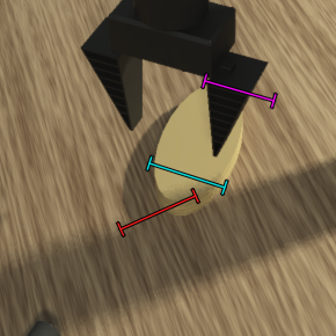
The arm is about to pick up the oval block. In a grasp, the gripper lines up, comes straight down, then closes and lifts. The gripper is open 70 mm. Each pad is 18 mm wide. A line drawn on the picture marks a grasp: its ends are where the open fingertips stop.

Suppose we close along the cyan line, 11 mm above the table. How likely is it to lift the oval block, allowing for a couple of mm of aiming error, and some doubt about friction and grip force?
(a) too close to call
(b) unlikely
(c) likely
c
